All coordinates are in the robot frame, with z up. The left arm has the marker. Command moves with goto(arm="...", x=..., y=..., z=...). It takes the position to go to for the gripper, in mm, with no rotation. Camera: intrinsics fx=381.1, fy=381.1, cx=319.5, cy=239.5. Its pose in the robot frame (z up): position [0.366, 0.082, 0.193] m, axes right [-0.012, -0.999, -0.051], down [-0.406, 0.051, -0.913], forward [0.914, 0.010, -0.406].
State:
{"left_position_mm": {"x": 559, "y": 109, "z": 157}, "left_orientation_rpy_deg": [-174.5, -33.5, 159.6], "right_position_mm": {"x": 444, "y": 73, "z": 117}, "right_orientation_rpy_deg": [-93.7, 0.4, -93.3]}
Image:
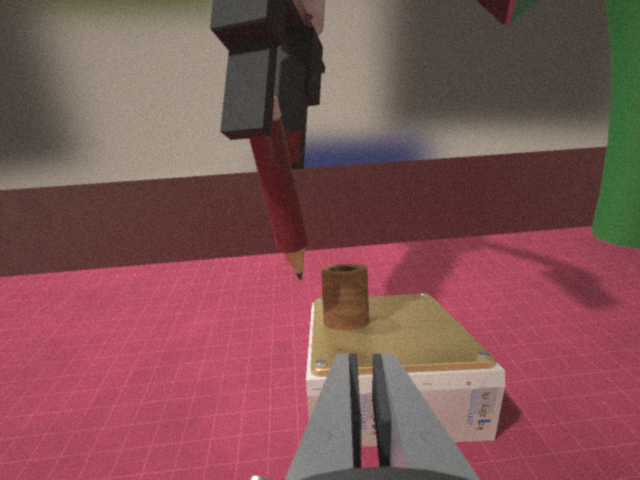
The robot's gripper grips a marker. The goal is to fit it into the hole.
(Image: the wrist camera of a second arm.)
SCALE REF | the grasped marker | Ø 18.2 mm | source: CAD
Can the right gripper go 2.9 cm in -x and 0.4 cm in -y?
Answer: goto(arm="right", x=415, y=69, z=117)
